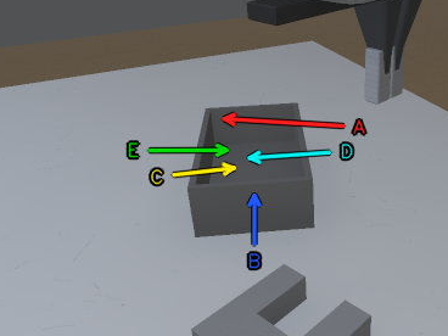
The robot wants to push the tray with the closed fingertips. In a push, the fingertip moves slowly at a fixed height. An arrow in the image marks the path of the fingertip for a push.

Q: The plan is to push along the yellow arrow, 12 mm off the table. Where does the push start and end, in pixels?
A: From (173, 174) to (233, 168)

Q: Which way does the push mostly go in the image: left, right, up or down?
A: right

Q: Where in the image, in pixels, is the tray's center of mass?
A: (254, 166)

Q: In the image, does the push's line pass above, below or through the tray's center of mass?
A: Through it

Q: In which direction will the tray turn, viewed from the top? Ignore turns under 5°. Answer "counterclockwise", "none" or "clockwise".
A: none
